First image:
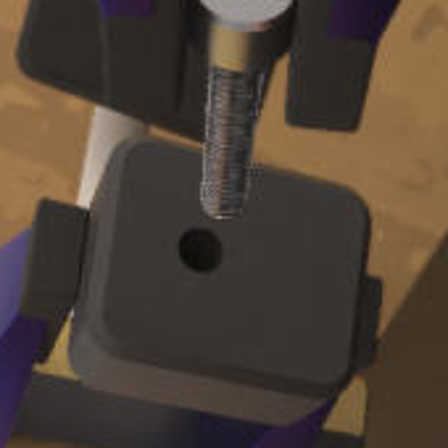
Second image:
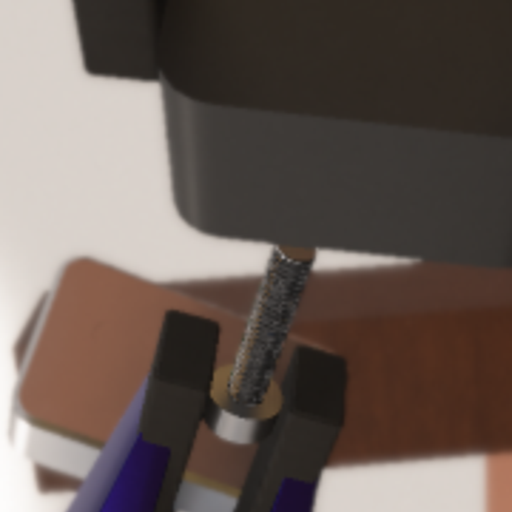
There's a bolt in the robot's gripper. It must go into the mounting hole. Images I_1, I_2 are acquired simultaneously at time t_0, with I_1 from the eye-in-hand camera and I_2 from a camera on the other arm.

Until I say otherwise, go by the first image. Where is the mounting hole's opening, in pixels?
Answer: (200, 250)

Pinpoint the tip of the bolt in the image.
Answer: (223, 201)

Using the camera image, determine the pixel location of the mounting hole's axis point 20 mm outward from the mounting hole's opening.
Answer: (248, 184)

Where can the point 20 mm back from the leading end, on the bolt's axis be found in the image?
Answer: (238, 51)

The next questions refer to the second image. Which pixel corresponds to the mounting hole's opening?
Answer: (317, 142)

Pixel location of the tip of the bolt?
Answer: (296, 247)

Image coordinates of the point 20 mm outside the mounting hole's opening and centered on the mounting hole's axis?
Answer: (311, 273)

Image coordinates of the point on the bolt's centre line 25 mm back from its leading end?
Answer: (240, 407)

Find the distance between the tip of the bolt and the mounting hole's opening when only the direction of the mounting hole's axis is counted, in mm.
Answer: 18 mm

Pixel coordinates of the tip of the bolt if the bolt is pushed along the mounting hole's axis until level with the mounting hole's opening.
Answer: (299, 128)

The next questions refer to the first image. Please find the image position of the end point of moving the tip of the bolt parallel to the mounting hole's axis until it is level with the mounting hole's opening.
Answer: (184, 258)

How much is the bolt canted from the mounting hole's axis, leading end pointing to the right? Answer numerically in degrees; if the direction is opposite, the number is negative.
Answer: 11

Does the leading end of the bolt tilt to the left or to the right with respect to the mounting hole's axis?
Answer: Right

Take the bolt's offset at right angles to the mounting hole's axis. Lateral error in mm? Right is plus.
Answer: -2 mm

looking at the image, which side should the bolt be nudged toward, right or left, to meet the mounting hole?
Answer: right

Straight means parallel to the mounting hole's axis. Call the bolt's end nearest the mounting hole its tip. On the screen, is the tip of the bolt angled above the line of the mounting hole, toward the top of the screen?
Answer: No

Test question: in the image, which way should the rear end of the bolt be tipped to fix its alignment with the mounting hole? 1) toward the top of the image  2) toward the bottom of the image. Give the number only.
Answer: 2

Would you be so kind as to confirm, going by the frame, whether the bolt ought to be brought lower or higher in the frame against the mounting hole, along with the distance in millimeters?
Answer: Higher, 1 mm
